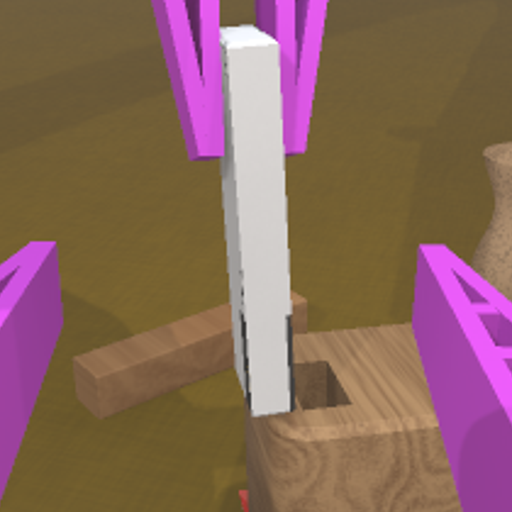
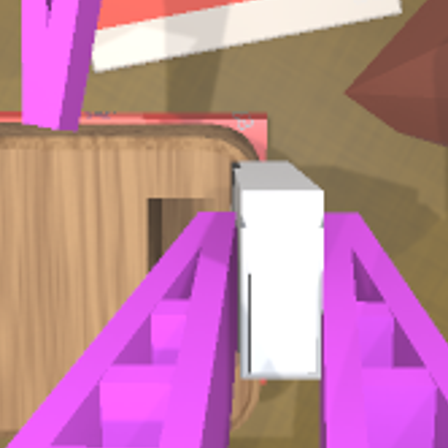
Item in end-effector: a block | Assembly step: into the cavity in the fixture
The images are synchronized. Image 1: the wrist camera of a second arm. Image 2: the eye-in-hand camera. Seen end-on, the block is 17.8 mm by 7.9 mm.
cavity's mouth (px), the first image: (315, 384)
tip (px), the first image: (264, 392)
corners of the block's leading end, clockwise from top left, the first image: (240, 373), (273, 369), (291, 411), (255, 416)
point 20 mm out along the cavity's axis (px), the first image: (314, 287)
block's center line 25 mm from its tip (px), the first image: (257, 267)
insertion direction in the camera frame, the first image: [0.03, 0.93, 0.36]
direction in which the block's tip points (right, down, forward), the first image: [0.06, 0.91, 0.40]
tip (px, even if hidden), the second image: (259, 225)
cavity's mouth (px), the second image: (181, 266)
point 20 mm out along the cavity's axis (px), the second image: (172, 289)
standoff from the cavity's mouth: 3 mm
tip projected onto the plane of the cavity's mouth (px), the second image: (259, 223)
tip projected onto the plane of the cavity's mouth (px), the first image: (265, 405)
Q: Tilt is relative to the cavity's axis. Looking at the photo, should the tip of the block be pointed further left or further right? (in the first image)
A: It should be pointed further left.
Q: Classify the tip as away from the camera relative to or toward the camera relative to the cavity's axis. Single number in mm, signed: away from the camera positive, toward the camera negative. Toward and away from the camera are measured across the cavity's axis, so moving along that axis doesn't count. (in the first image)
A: -8
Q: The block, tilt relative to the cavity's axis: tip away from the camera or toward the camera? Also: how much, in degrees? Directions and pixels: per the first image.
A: 2° away
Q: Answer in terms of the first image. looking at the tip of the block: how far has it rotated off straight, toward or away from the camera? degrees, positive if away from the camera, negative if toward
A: +2°
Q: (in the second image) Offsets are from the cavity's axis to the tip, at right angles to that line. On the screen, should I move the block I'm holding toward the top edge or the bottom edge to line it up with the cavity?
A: bottom
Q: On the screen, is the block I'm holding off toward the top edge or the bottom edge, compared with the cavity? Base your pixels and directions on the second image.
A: top
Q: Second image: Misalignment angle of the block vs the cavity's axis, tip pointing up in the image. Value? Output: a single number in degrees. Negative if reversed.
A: -2
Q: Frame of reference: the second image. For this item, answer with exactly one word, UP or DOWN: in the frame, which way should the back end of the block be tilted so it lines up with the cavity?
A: DOWN
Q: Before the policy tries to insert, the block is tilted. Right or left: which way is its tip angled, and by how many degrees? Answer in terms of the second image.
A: Left, 2 degrees
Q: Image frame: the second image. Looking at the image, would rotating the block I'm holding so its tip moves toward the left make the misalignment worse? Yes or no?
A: Yes
